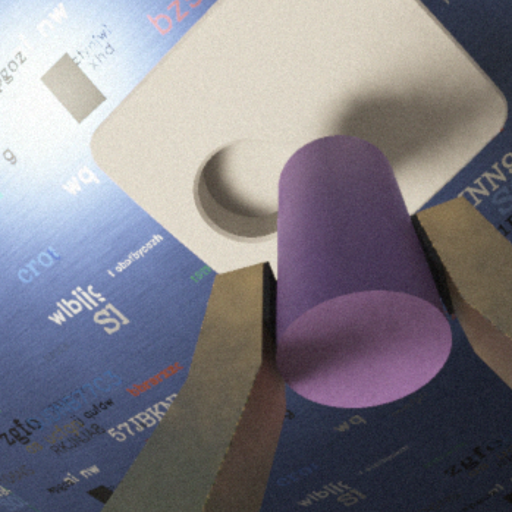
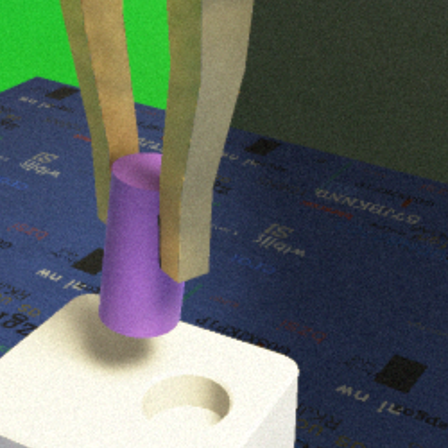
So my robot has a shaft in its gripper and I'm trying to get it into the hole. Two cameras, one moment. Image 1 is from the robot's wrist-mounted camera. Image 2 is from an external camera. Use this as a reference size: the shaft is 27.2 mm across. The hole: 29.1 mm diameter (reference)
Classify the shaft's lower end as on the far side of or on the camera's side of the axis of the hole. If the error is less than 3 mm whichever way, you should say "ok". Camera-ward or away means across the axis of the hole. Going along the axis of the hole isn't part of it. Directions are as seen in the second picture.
Far side

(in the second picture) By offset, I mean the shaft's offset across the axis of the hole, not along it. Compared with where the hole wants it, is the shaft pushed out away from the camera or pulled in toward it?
Pushed out

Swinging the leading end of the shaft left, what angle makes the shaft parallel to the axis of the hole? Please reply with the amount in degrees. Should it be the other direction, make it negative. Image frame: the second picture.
-7

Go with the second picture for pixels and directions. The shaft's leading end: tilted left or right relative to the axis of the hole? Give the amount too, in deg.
Left, 7°

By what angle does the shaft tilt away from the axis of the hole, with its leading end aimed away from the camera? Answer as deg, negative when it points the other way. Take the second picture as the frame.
-1

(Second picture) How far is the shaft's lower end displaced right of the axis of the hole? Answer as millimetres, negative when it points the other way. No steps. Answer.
-14.9

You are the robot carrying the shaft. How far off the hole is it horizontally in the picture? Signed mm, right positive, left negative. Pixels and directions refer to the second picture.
-14.9 mm
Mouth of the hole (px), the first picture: (250, 193)
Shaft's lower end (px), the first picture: (336, 187)
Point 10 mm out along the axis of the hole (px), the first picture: (249, 208)
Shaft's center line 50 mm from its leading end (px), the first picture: (363, 341)
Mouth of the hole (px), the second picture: (186, 399)
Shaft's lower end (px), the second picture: (139, 314)
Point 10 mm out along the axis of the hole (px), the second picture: (185, 374)
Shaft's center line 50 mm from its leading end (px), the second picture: (154, 180)
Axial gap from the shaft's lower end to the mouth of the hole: 21.8 mm
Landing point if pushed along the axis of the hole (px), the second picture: (141, 366)
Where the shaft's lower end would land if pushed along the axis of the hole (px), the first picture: (327, 156)

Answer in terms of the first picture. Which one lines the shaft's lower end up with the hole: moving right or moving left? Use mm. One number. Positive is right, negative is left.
-21.6

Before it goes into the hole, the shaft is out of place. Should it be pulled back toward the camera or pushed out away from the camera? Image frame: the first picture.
Pushed out

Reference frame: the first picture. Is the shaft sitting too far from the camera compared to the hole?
No

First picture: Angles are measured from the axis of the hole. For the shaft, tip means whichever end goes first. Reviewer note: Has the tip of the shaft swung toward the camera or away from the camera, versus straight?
The tip has swung 7° toward the camera.
